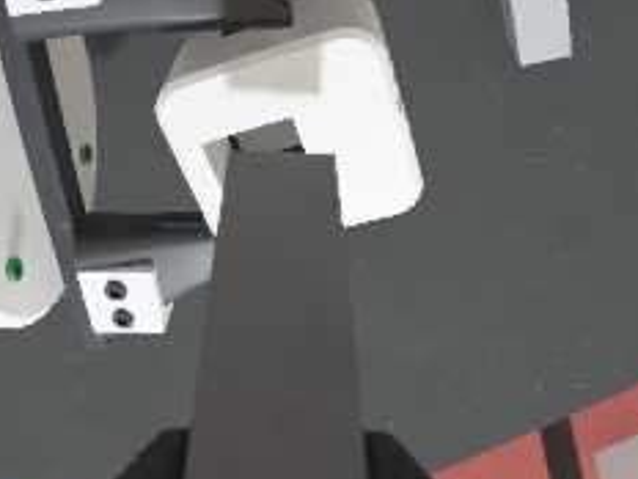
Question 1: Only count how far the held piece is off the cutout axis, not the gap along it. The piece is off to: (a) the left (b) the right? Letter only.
b

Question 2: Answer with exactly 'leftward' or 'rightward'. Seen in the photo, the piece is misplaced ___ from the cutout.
rightward

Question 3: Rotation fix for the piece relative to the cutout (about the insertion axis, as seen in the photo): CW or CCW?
CCW

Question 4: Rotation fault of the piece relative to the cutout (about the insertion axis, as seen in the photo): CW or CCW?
CW

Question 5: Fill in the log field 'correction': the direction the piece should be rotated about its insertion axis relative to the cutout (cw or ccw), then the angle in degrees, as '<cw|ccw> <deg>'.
ccw 20

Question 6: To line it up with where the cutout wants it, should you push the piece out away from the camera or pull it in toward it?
Push out

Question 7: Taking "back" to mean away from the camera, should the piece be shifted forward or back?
back

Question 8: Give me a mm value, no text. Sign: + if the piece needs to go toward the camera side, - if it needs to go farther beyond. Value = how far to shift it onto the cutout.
-7

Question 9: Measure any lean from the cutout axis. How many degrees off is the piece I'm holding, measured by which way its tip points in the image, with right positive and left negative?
-2°

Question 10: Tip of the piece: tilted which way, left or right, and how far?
2° to the left

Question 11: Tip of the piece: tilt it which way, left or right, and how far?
2° to the right
